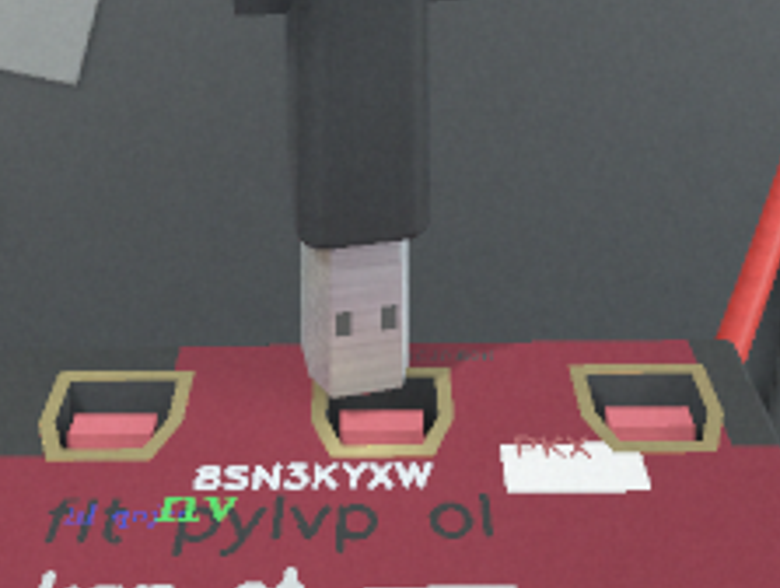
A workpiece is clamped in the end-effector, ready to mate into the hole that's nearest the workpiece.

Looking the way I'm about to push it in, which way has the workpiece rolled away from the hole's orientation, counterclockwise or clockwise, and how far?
Counterclockwise, 12°.
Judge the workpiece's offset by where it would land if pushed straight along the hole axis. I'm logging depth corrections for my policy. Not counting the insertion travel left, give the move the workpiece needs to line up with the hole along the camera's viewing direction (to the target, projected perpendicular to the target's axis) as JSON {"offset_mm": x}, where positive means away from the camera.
{"offset_mm": -3.2}
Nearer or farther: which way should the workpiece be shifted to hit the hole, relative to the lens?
Nearer
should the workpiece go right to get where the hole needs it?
yes
